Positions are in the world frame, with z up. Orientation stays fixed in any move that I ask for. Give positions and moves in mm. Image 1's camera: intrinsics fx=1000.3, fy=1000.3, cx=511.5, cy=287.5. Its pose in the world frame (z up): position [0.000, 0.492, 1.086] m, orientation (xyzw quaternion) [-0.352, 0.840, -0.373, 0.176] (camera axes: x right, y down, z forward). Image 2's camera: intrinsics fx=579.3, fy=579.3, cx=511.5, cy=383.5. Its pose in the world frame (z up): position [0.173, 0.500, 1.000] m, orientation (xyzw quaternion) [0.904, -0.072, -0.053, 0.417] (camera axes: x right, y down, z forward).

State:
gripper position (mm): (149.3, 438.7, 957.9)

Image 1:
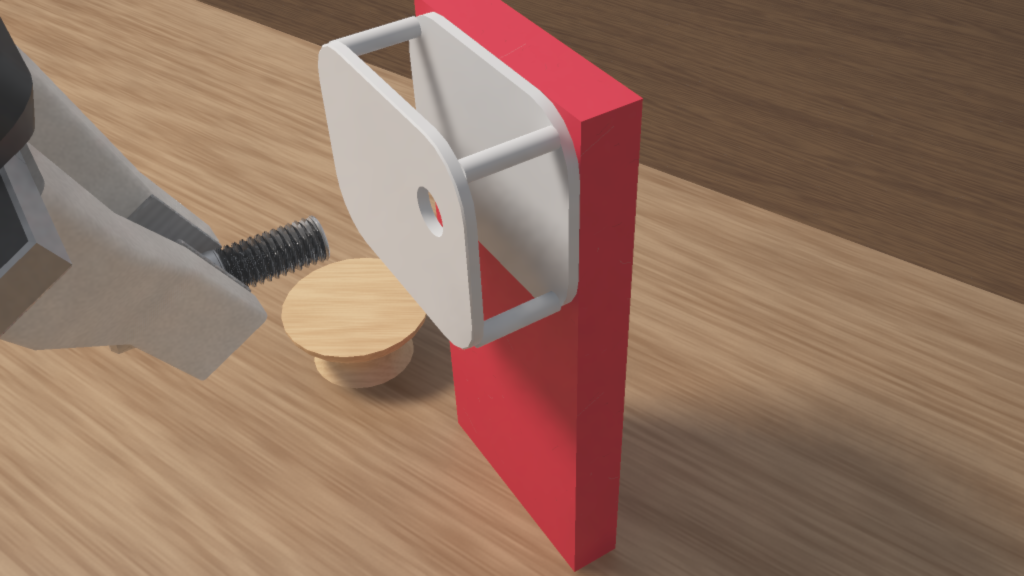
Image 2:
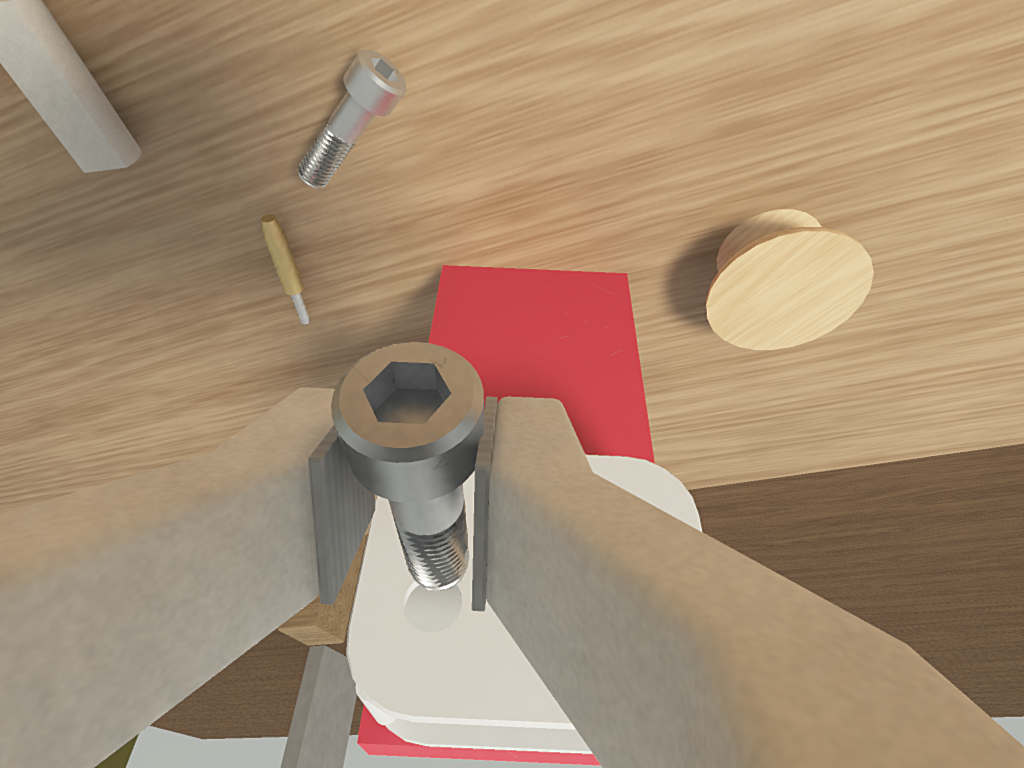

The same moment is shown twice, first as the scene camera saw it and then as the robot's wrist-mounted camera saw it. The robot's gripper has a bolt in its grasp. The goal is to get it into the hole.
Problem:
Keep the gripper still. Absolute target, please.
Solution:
(149.3, 438.7, 957.9)

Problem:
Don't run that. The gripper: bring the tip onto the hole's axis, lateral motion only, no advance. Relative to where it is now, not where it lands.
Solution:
(-2.9, 0.6, -1.7)
